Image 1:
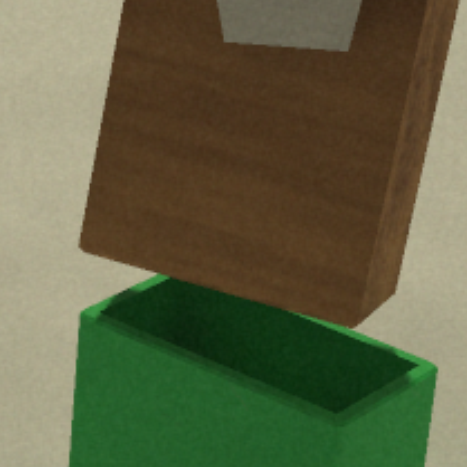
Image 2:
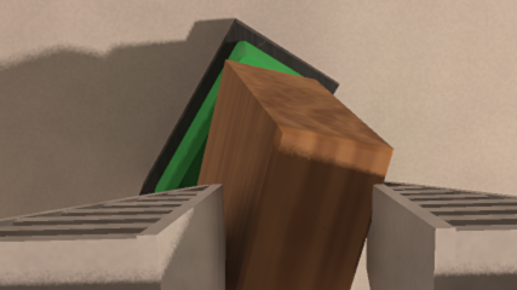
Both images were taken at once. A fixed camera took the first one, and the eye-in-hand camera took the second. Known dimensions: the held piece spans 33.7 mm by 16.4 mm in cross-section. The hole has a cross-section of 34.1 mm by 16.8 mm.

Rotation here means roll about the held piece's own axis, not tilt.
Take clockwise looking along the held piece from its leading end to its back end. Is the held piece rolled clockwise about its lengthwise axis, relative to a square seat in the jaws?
No
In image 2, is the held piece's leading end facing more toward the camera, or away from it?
Away
